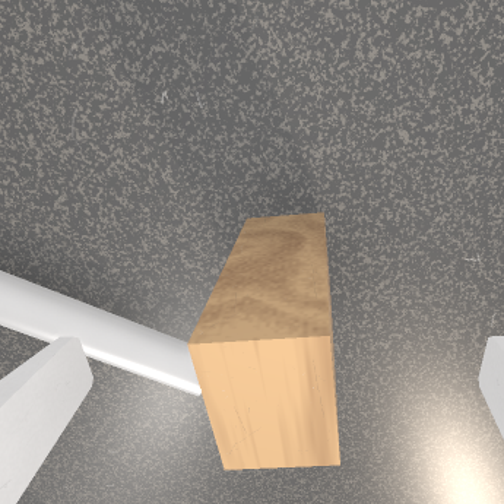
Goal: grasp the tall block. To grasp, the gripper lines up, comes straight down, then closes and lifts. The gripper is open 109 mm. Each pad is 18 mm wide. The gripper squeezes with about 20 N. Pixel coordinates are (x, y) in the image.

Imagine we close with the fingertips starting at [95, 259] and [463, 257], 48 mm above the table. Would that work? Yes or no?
Yes
